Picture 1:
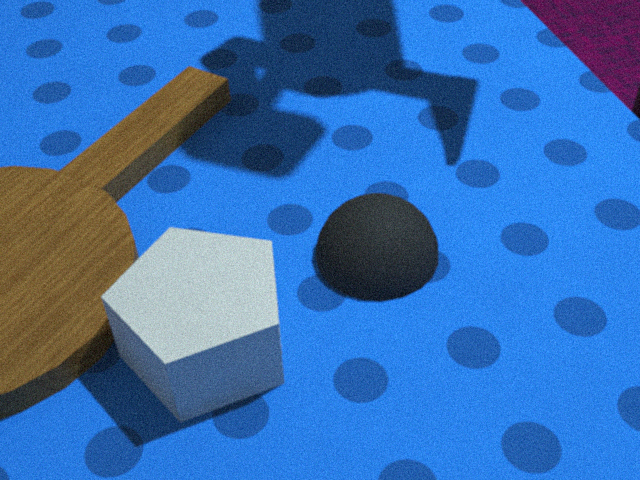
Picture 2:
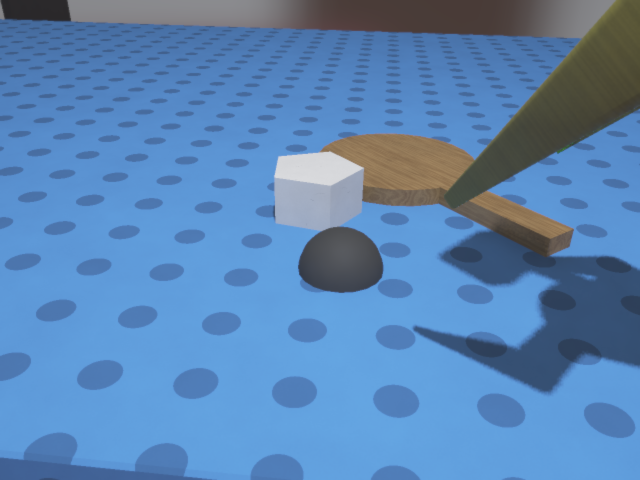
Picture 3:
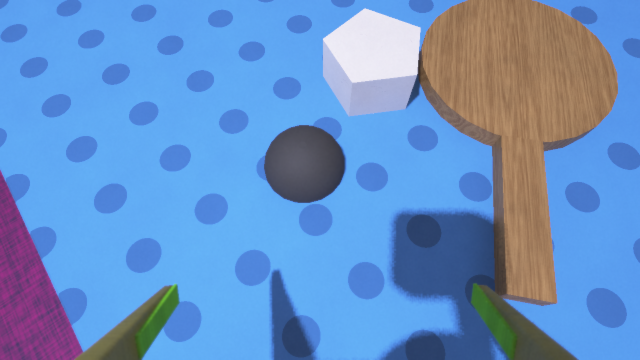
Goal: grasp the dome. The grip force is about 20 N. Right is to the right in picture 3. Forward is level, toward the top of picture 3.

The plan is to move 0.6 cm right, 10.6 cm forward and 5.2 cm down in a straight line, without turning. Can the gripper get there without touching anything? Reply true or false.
true
